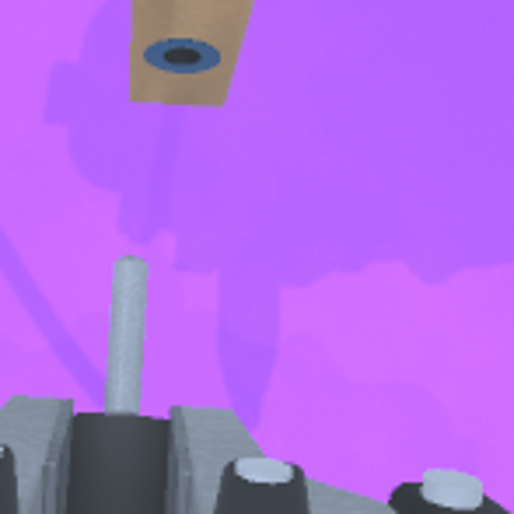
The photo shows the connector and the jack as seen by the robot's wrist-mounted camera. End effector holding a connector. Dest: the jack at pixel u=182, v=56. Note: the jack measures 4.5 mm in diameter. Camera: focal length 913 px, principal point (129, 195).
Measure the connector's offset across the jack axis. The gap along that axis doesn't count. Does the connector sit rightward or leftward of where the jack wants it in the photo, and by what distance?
Leftward, 4.5 mm

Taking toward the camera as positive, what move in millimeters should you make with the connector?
8.1 mm
